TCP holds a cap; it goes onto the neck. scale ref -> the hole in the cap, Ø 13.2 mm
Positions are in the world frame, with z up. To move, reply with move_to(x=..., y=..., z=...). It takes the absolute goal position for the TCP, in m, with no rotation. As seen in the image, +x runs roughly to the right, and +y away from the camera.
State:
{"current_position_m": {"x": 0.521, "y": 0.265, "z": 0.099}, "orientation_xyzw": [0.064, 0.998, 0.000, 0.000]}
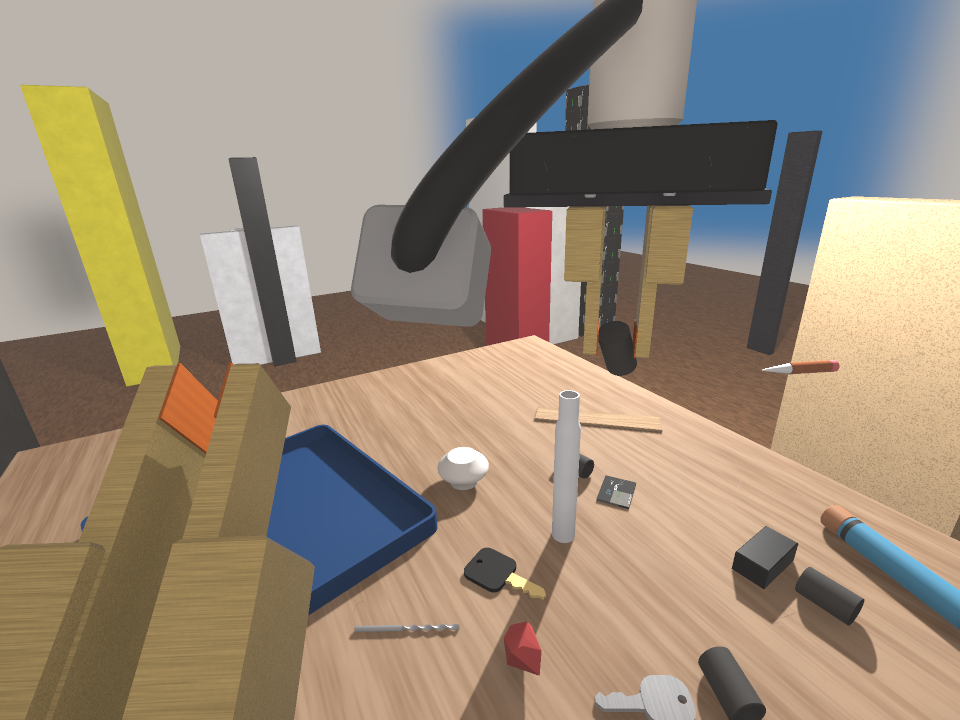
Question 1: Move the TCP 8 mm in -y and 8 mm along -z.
move_to(x=0.521, y=0.257, z=0.091)
